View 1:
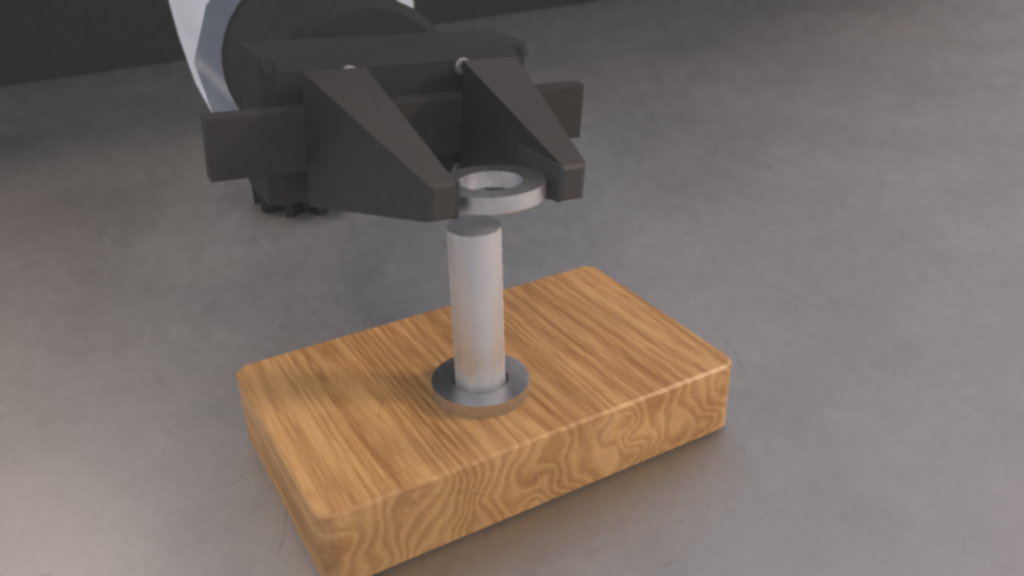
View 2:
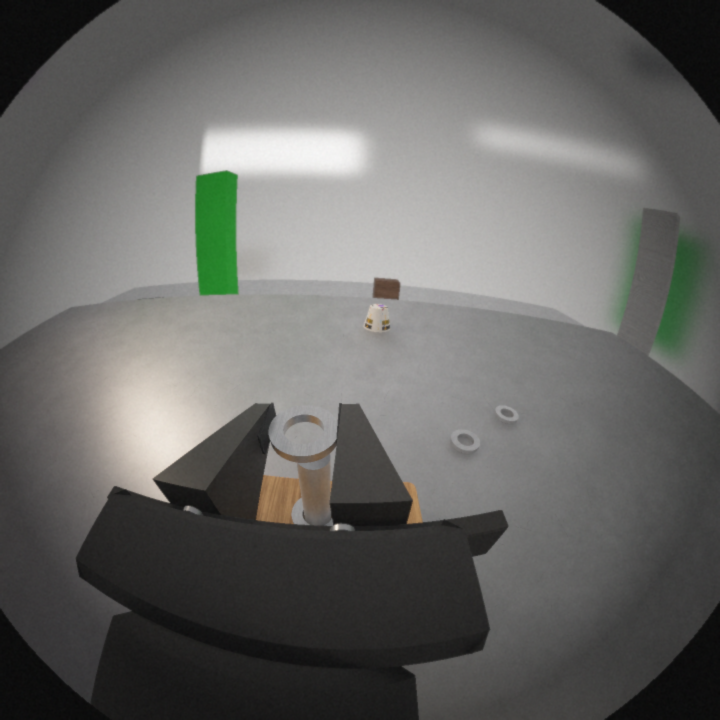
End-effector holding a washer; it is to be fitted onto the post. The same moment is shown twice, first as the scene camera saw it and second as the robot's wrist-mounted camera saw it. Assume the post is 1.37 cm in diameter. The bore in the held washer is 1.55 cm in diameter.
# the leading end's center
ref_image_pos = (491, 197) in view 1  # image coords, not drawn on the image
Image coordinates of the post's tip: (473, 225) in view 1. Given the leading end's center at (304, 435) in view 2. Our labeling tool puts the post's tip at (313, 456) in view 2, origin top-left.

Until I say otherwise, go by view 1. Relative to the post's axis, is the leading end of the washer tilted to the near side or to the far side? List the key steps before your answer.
If it were straight, the washer would be seen about 68° from end-on
It's seen about 72° from end-on
Its upper end leans 72 - 68 = 4° to the far side, so its leading end points to the near side
So: Near side
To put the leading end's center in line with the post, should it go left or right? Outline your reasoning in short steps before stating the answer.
Leading end at (491, 197), post at (473, 225)
Gap along the axis ≈ 7.9 mm
Pushed straight on, it lands at (492, 226)
Its miss has a component of 18.5 px right
Scale that way ≈ 4.03 px/mm
Offset = 18.5 / 4.03 = 4.6 mm
So: Left
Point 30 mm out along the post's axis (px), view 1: (468, 107)
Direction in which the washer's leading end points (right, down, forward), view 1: [0.03, 0.91, 0.41]
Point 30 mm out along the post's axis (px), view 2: (310, 394)
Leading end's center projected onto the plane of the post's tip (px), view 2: (305, 449)
